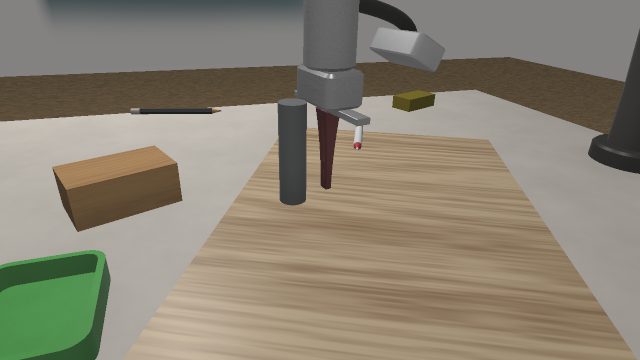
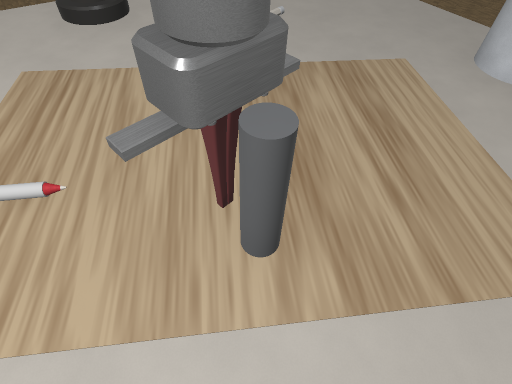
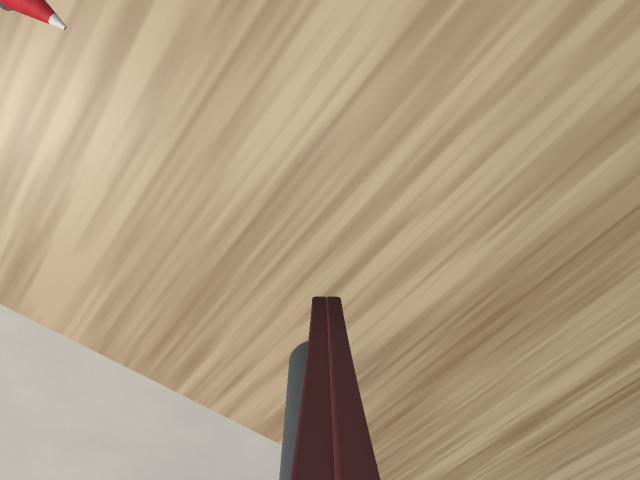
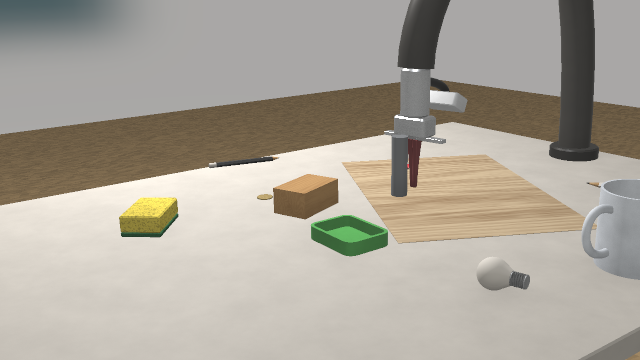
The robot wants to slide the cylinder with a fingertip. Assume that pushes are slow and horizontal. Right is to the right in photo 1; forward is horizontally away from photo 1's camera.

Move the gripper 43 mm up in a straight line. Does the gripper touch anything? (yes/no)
no
